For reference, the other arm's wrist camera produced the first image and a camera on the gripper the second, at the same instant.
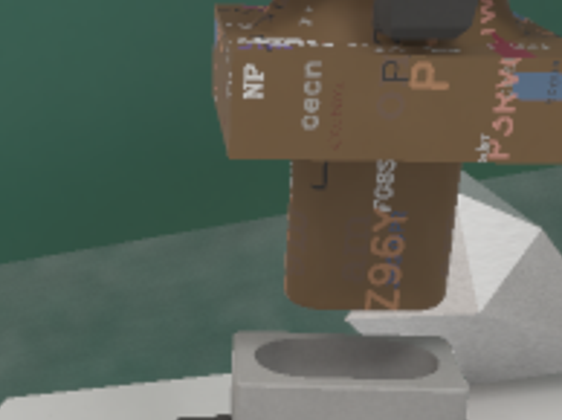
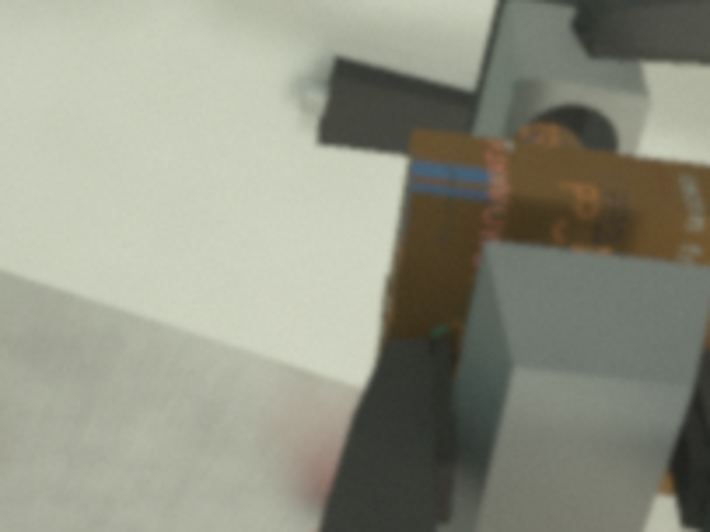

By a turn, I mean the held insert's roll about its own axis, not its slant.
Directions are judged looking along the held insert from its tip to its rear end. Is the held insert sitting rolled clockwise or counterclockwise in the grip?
Counterclockwise

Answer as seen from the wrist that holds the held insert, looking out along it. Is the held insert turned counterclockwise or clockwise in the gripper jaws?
Clockwise

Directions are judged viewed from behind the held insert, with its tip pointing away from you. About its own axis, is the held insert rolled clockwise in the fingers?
Yes

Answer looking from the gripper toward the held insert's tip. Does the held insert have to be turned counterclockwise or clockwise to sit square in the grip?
Counterclockwise
